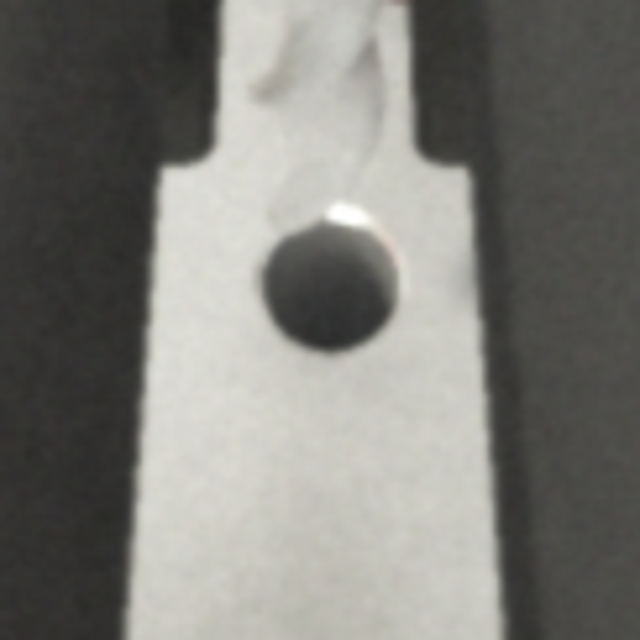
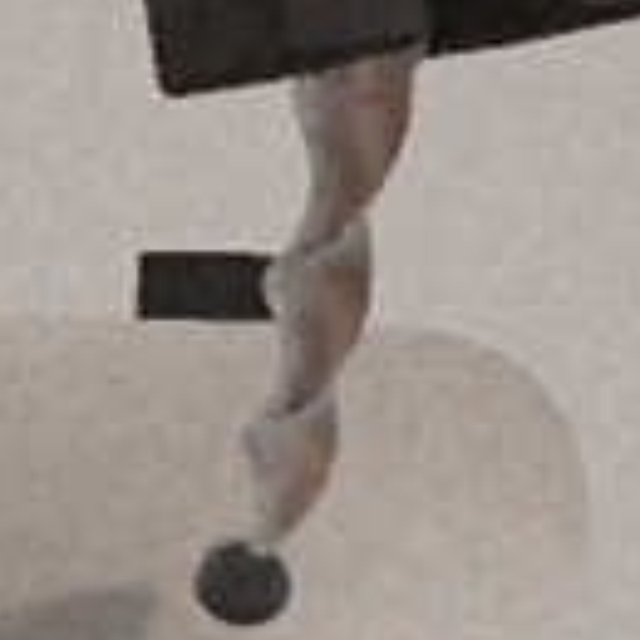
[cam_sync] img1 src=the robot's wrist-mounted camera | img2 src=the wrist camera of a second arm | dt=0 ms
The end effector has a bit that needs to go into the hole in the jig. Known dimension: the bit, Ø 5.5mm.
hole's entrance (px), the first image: [330, 282]
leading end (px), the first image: [315, 183]
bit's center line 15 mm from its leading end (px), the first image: [315, 42]
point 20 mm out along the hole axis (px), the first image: [332, 109]
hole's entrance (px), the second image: [242, 581]
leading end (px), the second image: [273, 518]
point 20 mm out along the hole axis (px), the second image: [275, 395]
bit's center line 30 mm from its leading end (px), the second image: [337, 178]
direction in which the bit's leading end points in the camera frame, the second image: [-0.09, 0.60, 0.79]
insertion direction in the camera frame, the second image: [-0.09, 0.60, 0.79]
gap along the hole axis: 9 mm
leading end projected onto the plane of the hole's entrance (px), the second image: [258, 594]
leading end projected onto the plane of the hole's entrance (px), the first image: [314, 256]
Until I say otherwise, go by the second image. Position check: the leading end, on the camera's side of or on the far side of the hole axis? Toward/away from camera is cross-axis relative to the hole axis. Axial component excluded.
camera's side
